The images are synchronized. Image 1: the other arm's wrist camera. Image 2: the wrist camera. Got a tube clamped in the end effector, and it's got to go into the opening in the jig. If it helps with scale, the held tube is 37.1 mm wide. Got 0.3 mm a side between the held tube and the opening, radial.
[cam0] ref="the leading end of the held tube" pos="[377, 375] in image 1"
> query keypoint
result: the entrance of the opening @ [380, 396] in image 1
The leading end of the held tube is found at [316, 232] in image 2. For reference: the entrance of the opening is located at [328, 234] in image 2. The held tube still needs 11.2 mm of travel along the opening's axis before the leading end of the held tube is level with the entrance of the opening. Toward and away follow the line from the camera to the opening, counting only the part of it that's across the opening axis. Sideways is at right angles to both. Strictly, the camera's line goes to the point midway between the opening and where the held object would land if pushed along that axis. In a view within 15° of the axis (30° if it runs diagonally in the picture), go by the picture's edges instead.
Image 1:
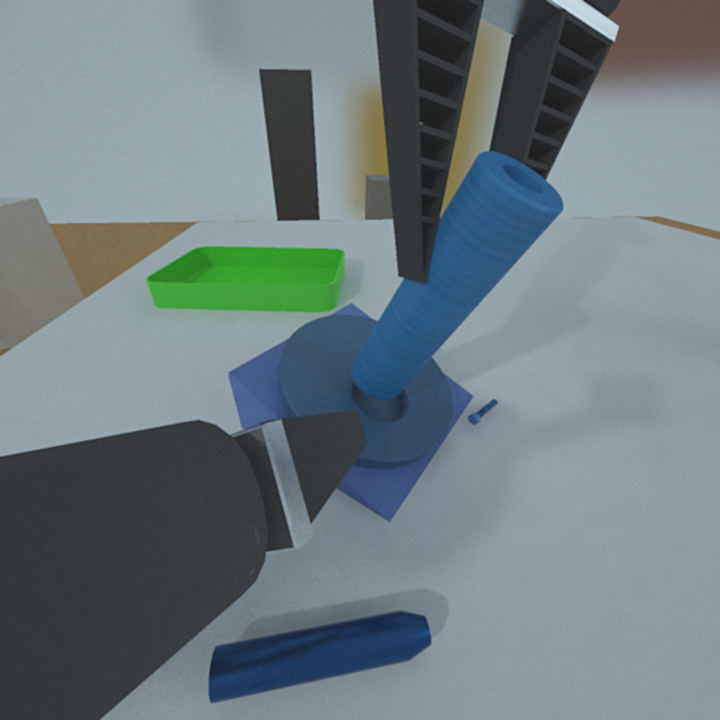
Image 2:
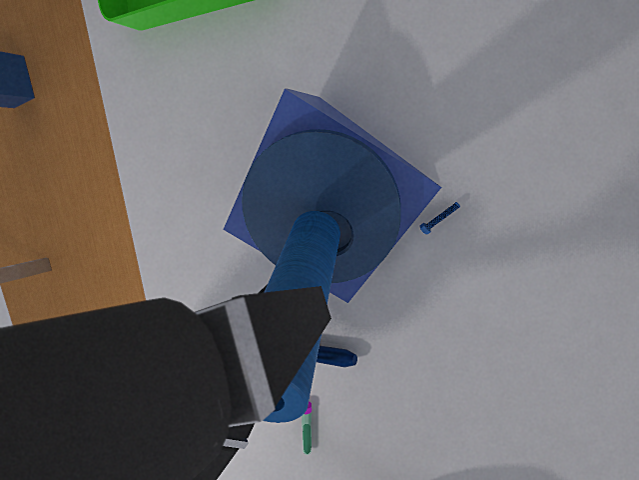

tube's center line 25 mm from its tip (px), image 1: [393, 354]
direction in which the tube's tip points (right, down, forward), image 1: [-0.35, 0.56, 0.75]
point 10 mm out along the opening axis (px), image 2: [325, 240]
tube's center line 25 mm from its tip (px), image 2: [310, 250]
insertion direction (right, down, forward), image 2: [0.21, -0.45, 0.87]
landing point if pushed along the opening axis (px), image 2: [319, 226]
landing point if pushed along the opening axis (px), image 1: [371, 385]
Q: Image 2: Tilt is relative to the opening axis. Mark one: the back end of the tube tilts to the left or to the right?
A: right
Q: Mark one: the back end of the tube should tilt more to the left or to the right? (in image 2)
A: left
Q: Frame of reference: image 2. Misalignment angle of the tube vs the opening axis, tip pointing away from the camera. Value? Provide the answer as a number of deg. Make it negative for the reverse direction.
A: -4
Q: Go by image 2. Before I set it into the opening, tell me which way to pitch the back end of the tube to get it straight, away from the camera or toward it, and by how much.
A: Toward the camera by 4°
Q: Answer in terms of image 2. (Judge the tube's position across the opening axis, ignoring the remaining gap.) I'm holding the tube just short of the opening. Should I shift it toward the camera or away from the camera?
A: I should shift it away from the camera.
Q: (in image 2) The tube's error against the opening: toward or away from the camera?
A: Toward
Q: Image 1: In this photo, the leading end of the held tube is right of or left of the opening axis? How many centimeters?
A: 0.9 cm left
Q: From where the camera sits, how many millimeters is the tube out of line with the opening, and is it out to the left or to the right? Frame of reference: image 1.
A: 9 mm, to the left
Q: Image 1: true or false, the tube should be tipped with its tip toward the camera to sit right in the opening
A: true
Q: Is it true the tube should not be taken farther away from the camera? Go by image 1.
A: Yes
